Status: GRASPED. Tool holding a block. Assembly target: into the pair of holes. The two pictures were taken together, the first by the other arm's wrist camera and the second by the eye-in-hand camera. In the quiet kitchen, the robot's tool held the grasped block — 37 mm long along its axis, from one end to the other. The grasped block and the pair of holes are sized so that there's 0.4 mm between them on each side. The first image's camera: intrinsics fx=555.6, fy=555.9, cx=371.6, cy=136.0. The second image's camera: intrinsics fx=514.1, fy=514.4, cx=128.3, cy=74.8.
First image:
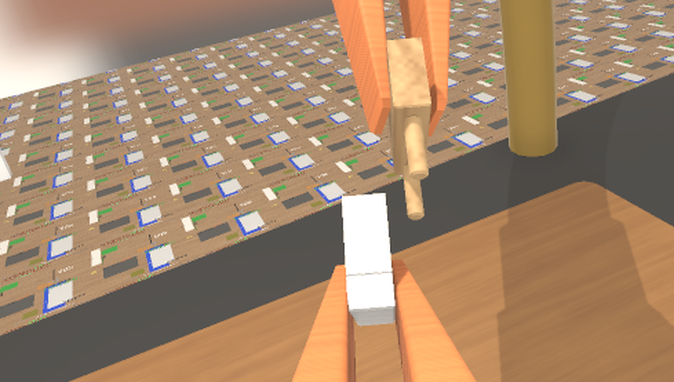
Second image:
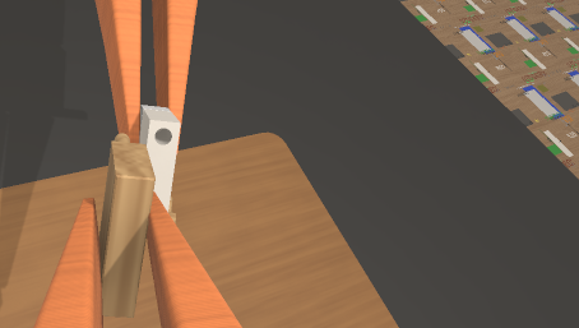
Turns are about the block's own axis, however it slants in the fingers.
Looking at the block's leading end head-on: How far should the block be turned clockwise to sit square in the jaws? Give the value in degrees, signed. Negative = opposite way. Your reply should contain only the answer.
12.5
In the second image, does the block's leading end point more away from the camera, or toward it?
away
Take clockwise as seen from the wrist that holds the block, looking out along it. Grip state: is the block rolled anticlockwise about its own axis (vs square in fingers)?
no
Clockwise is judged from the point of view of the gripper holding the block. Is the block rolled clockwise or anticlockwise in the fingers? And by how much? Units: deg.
12.5 deg clockwise
